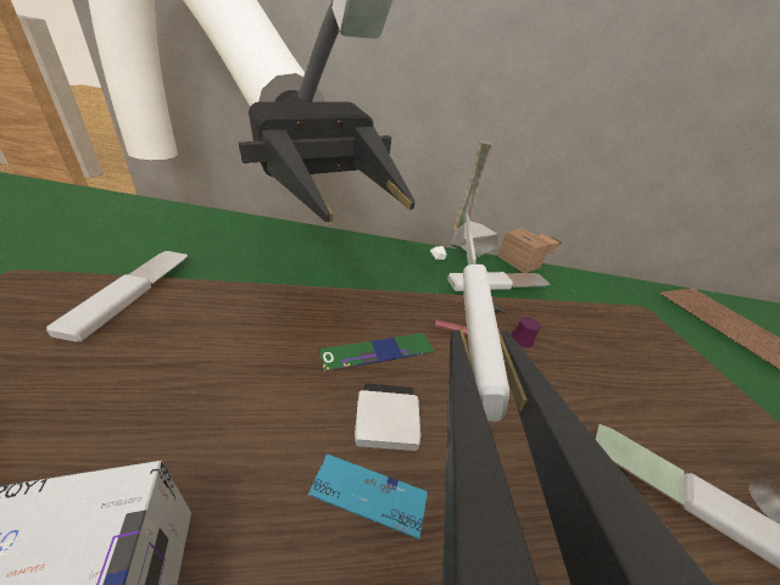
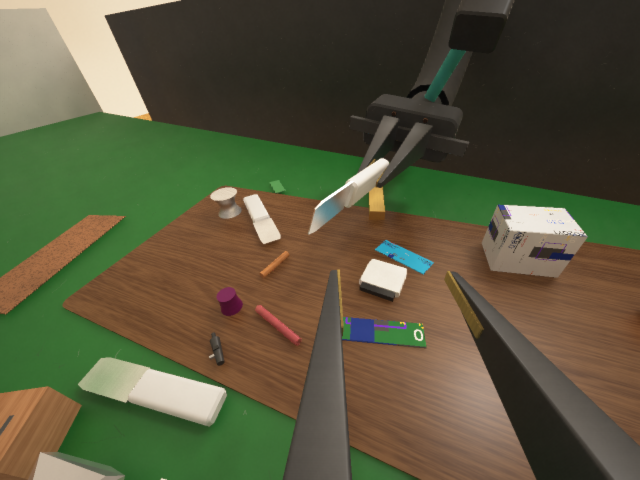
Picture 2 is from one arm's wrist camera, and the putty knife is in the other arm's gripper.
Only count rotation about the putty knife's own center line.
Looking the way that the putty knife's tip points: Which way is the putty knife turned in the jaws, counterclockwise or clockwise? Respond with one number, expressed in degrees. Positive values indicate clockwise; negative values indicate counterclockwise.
-9.2
